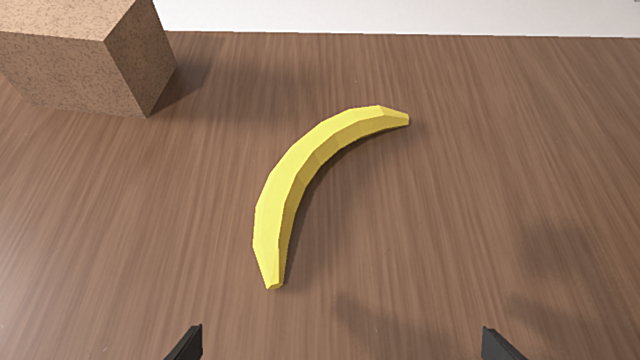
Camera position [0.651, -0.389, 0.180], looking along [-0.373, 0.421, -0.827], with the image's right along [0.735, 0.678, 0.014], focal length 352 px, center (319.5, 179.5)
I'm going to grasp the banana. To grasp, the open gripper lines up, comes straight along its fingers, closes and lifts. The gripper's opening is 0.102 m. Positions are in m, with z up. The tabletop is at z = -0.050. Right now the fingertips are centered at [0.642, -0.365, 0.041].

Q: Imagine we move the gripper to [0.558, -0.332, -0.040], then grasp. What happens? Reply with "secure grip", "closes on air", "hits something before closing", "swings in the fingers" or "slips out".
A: secure grip
